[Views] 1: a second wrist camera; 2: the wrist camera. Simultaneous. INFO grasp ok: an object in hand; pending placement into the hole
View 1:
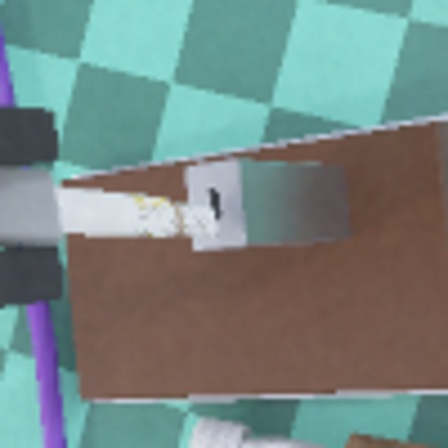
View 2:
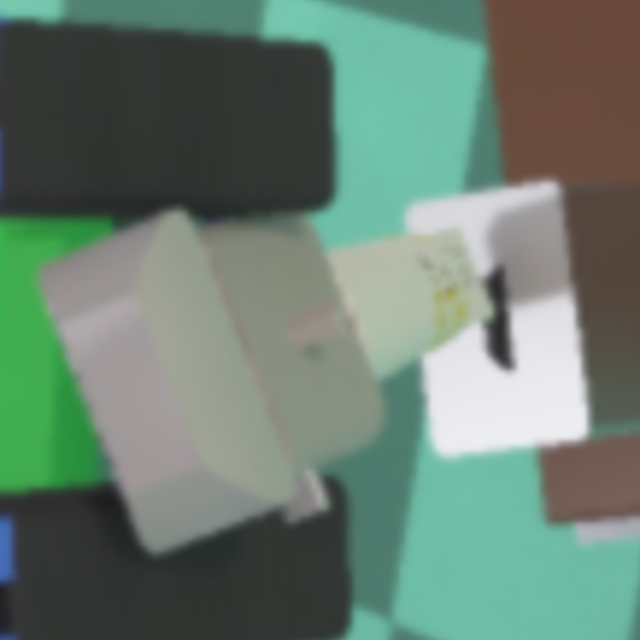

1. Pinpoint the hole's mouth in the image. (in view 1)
(215, 205)
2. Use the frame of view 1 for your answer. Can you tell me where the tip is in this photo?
(213, 221)
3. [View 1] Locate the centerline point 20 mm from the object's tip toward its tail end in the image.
(121, 214)
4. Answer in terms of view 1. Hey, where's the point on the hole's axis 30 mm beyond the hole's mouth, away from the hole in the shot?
(117, 205)
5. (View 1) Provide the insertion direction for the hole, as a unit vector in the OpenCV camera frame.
[0.59, -0.05, 0.80]
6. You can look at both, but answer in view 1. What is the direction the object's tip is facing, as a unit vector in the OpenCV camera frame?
[0.80, 0.02, 0.60]
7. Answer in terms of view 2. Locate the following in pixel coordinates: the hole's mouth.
(496, 320)
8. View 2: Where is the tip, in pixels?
(468, 274)
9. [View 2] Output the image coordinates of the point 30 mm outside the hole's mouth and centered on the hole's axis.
(195, 341)
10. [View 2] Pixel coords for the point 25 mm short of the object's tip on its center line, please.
(354, 315)
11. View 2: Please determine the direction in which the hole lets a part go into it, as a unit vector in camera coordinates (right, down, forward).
[0.54, -0.09, 0.83]
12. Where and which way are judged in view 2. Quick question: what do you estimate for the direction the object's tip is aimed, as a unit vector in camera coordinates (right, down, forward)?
[0.28, -0.16, 0.95]
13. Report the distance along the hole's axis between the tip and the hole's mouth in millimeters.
1.8 mm
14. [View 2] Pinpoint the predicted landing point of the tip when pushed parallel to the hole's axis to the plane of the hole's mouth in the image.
(484, 273)
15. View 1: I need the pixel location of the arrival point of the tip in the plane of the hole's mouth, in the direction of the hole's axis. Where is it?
(218, 220)
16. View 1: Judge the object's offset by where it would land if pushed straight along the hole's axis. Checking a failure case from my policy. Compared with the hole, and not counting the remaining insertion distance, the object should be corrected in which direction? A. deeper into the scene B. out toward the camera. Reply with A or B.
A
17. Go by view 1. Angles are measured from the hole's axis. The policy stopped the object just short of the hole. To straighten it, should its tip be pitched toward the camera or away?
Its tip should be pitched away from the camera.
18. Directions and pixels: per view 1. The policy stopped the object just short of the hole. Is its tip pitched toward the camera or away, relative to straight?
Its tip is pitched toward the camera.
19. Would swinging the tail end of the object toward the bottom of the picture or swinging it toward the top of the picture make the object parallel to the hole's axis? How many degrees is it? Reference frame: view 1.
down, 4 degrees
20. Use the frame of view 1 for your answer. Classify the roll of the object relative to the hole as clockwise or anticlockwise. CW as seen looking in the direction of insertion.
anticlockwise
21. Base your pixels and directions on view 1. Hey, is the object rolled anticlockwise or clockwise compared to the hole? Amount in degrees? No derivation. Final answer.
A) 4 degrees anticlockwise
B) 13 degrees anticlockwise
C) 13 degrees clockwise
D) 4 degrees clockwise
B
